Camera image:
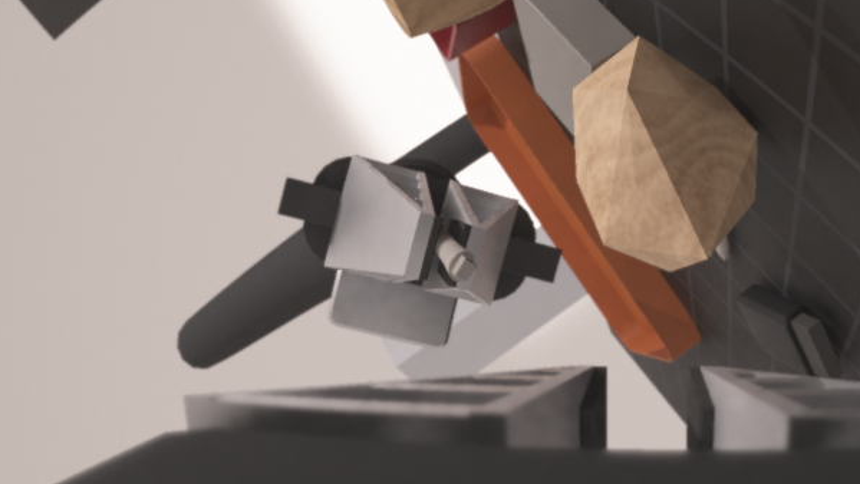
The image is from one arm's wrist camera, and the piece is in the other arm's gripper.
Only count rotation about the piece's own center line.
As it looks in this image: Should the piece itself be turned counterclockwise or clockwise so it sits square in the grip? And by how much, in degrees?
Counterclockwise, 17°
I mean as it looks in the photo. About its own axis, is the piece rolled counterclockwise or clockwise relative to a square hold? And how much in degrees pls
Clockwise, 17°
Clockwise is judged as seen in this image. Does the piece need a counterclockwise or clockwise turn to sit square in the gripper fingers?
Counterclockwise
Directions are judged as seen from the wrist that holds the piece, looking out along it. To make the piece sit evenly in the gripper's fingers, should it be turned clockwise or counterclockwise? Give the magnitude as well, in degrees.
Clockwise, 17°
